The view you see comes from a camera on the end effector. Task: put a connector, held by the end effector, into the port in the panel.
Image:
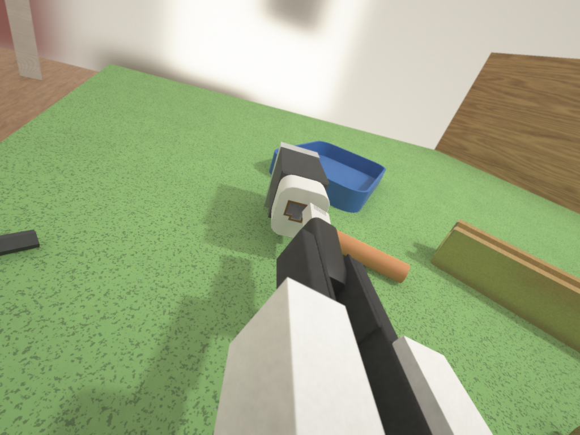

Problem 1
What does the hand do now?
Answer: Tilt the connector's rear end 3° right and 5° toward the camera, pivoting on its leading end. Twist it 18° counterclockwise, as seen from its rear end. Shift the connector 8.2 mm left and 1.1 mm away from the camera. Then guide it straight in.
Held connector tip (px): (315, 212)
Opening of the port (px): (298, 210)
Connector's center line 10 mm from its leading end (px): (317, 224)
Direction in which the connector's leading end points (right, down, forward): [0.00, -0.58, 0.81]
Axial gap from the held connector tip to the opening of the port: 6.8 mm
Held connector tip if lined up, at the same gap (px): (299, 217)
